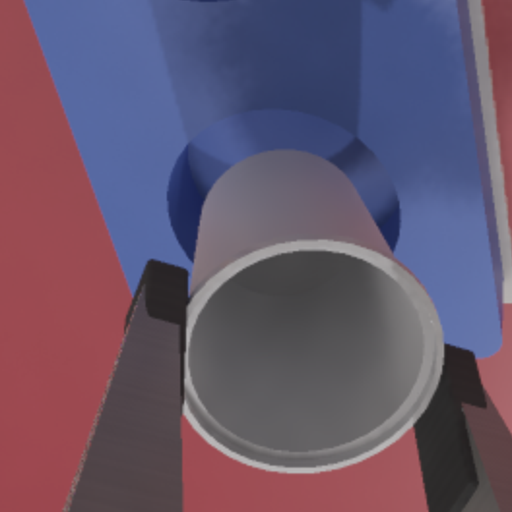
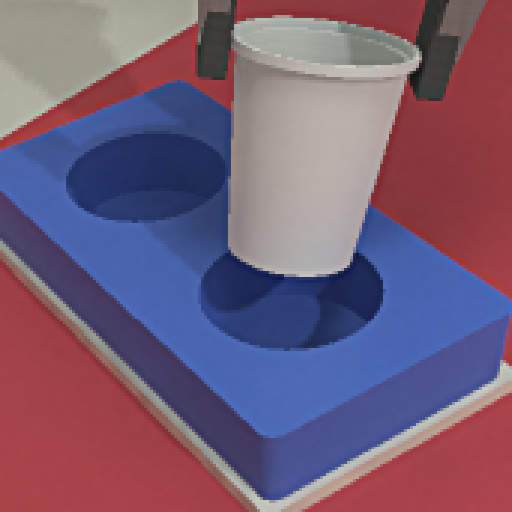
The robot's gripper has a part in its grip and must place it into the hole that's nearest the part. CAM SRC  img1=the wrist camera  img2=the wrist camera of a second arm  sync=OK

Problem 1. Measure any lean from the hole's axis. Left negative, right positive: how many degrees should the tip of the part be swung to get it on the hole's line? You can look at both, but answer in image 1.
11°
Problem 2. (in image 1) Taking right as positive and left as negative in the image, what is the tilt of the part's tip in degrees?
-11°
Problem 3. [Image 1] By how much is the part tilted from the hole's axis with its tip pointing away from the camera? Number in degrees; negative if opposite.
11
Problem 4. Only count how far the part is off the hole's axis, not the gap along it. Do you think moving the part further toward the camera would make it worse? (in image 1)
Yes
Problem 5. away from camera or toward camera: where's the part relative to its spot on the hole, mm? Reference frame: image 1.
toward camera, 3.5 mm
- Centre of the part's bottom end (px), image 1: (282, 226)
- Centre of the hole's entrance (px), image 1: (282, 215)
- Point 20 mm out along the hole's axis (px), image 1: (264, 280)
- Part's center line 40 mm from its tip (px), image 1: (305, 346)
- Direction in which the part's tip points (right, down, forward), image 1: [-0.10, -0.53, 0.84]
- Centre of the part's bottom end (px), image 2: (289, 249)
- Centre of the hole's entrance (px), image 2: (290, 289)
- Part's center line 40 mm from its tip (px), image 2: (320, 65)
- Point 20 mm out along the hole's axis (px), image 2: (291, 215)
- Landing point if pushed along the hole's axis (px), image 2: (289, 280)
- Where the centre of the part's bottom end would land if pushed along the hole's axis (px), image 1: (289, 199)
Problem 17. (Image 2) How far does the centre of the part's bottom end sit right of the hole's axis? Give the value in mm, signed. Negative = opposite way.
-0.3
